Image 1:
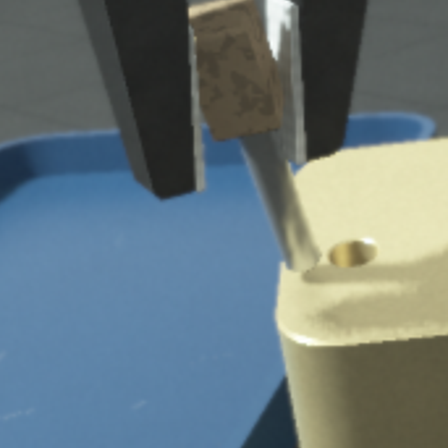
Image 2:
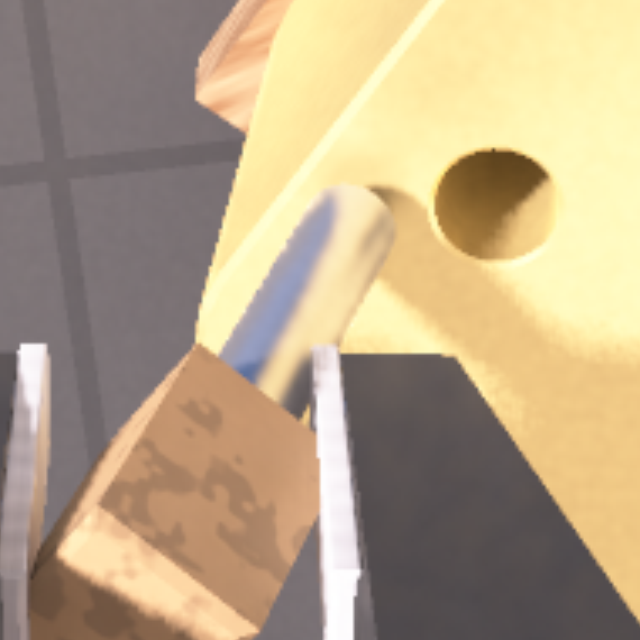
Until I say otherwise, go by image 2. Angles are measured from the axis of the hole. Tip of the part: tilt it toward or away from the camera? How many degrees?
Away, 2.7°

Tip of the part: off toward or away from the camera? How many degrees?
Toward, 2.7°

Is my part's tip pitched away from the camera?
No.

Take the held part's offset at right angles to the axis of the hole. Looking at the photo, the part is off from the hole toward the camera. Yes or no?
No

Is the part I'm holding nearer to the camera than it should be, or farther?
It's farther than it should be.

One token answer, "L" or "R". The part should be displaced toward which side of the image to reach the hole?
R

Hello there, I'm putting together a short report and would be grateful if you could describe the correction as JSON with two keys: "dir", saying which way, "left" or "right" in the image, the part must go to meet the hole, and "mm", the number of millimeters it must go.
{"dir": "right", "mm": 6}

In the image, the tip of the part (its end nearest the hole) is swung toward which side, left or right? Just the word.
right

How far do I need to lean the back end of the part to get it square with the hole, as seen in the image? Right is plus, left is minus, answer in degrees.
9.9°

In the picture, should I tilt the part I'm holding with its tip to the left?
Yes
